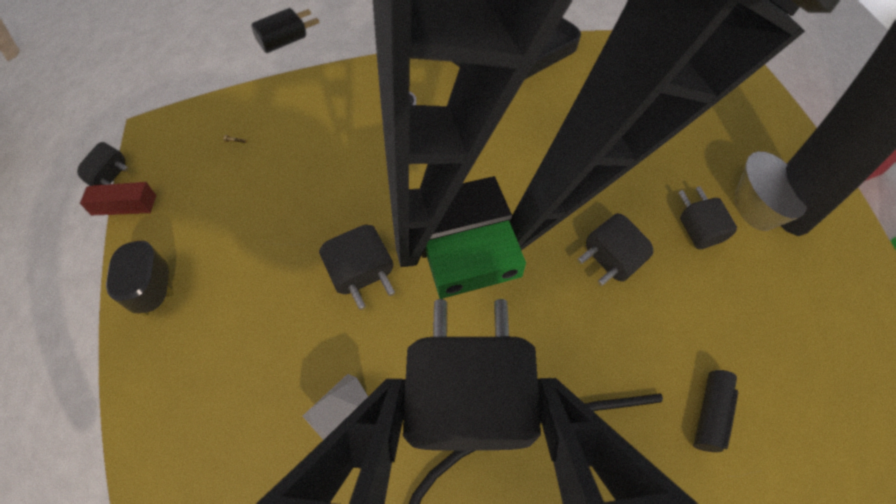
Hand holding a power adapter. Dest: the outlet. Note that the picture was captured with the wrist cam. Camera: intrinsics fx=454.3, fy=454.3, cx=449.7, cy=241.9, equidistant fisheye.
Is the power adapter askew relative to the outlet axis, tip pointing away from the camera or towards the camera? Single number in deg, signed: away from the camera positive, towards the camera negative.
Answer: 7

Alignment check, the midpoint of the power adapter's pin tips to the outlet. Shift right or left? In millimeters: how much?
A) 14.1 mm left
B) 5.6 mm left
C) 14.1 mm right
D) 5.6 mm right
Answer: D

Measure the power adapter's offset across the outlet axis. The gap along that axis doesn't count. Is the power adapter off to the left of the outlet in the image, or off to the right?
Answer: It's off to the left.

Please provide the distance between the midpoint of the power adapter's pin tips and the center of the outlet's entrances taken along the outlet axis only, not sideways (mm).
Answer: 5.6

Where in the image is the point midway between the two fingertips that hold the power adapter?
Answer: [471, 389]

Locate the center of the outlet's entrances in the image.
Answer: [482, 281]

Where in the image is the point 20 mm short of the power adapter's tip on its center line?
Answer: [471, 360]

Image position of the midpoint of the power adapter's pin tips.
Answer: [470, 301]

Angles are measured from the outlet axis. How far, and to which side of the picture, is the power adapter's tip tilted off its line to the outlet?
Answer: 16° to the right

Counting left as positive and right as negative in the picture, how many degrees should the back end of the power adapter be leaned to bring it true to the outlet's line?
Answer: -16°

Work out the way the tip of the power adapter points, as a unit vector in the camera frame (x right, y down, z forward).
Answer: [0.01, -0.82, 0.57]

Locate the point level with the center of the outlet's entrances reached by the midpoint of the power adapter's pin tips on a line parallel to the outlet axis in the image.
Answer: [465, 286]

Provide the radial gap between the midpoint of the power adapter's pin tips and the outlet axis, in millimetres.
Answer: 5.7
